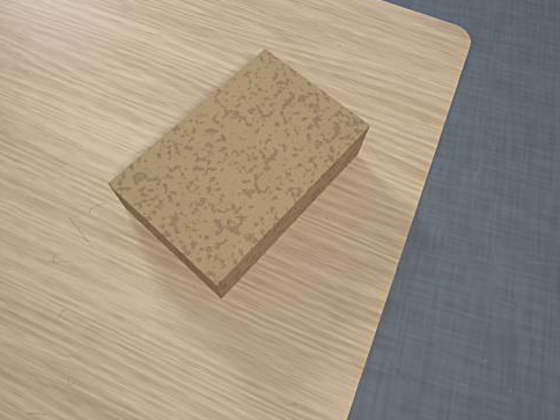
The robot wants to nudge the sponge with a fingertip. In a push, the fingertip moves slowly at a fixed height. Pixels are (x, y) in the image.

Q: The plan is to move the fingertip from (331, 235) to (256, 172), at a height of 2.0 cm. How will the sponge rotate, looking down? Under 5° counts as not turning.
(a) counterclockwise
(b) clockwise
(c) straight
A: c
